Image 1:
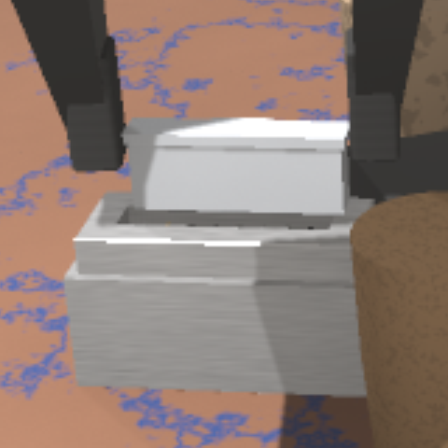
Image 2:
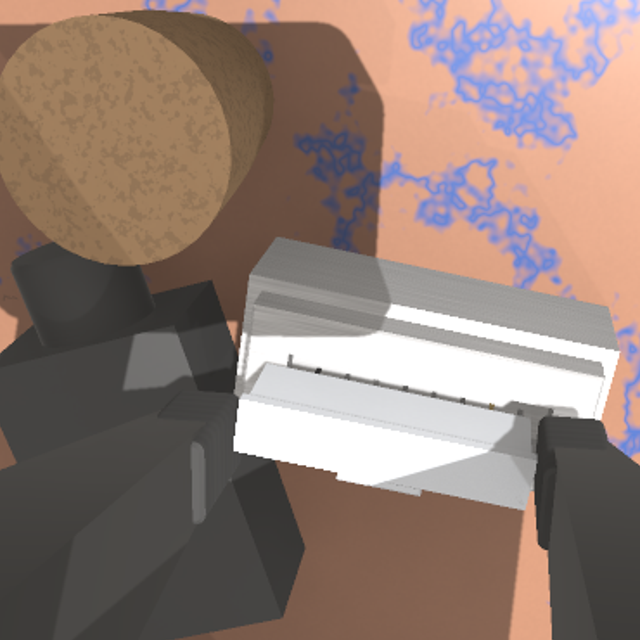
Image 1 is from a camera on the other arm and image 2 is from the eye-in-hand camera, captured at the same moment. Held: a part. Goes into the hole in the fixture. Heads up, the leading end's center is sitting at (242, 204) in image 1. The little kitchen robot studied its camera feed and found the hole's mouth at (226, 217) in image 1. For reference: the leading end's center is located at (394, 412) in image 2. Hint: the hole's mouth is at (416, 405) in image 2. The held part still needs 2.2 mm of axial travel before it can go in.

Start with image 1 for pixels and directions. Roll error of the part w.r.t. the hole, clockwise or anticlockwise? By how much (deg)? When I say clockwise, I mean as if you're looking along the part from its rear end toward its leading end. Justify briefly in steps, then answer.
Across its leading end, its midline runs from (139, 202) to (346, 207)
Matched to the hole, that would run from (139, 202) to (346, 207)
So it's rolled about 0°
So: 0°

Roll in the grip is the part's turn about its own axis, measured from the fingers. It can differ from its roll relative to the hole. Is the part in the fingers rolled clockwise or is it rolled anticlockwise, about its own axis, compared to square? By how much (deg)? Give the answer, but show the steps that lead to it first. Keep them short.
Across its leading end, its midline runs from (139, 202) to (346, 207)
Square in the fingers, that would run from (136, 208) to (348, 200)
So it's rolled about 8° clockwise
So: 8° clockwise

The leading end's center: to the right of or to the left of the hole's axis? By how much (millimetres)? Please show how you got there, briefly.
Leading end at (242, 204), hole at (226, 217)
Gap along the axis ≈ 2.2 mm
Pushed straight in, it lands at (243, 216)
Its miss has a component of 16.8 px to the right
Scale that way ≈ 5.8 px/mm
Offset = 16.8 / 5.8 = 2.9 mm
So: 2.9 mm right
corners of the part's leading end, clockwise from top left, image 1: (144, 193), (349, 199), (343, 216), (134, 210)
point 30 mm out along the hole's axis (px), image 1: (213, 55)
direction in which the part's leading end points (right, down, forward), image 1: [0.02, 0.91, 0.41]
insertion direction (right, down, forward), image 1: [0.02, 0.91, 0.41]
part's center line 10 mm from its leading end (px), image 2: (387, 441)
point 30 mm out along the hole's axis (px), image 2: (398, 502)
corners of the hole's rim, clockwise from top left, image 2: (288, 353), (554, 409), (541, 456), (281, 402)
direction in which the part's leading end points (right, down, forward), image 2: [0.06, -0.45, 0.89]
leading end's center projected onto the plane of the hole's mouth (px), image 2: (396, 406)

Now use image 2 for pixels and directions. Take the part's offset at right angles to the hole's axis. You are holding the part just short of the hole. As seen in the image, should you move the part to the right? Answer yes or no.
Yes

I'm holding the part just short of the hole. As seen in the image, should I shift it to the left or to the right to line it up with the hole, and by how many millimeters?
To the right, 2.8 mm
